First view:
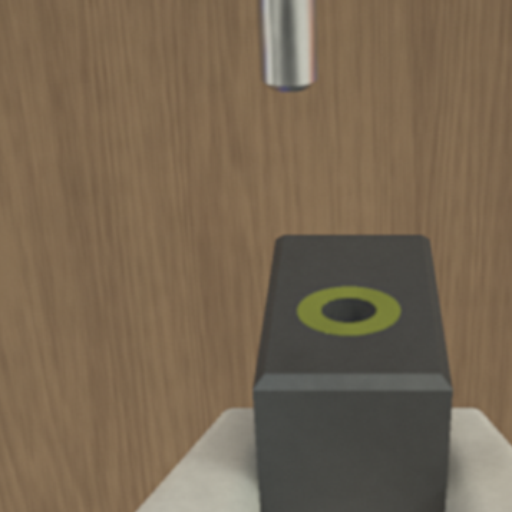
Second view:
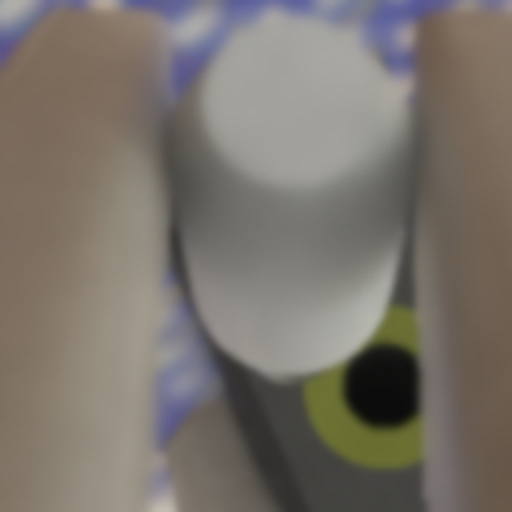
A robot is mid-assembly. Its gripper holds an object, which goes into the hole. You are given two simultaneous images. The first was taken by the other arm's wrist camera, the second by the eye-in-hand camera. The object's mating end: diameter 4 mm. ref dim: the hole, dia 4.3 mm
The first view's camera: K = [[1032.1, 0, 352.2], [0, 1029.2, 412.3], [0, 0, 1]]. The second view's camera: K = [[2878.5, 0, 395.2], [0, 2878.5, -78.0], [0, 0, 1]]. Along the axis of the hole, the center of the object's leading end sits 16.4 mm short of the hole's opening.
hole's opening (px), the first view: (348, 310)
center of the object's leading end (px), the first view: (289, 86)
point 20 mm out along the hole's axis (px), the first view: (348, 39)
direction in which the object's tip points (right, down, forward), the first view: [0.00, 0.84, 0.55]
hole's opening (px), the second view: (385, 386)
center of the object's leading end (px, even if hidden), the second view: (291, 339)
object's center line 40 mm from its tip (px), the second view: (292, 158)
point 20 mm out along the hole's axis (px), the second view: (400, 329)
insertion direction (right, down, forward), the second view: [-0.04, 0.27, 0.96]
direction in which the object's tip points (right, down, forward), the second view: [-0.04, 0.27, 0.96]
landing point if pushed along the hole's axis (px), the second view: (291, 384)
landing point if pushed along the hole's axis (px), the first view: (296, 298)
